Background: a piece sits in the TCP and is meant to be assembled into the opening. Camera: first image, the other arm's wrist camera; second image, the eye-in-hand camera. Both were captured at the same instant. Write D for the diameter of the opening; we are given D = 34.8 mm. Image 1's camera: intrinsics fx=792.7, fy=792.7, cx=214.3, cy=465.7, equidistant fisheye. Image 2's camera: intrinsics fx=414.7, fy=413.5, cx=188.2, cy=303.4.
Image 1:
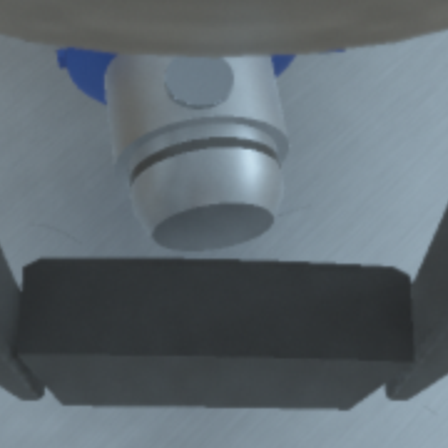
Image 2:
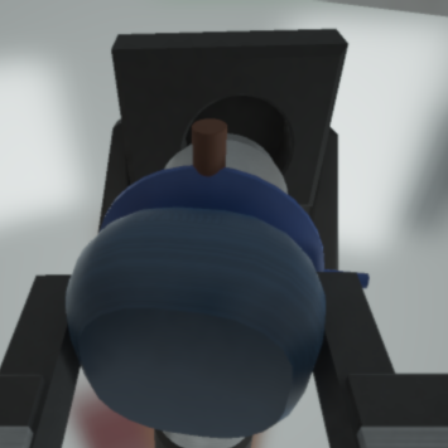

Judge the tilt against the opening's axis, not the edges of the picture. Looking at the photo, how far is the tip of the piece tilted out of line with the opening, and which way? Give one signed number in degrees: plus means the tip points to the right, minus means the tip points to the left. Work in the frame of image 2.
9°

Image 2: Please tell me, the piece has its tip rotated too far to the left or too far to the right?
Too far to the right.

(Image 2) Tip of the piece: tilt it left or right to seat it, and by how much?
Left by 9°

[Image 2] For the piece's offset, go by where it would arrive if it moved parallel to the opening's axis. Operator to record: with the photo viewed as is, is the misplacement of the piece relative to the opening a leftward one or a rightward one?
Leftward

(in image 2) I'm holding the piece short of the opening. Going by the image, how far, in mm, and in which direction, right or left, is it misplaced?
3.9 mm, left

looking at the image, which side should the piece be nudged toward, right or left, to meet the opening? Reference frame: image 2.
right

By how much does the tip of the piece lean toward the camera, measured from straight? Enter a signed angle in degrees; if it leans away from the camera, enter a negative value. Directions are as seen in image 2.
-2°

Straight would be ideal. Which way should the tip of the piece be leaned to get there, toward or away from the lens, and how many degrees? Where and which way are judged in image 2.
Toward the lens, 2°

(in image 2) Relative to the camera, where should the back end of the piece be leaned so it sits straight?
Away from the camera
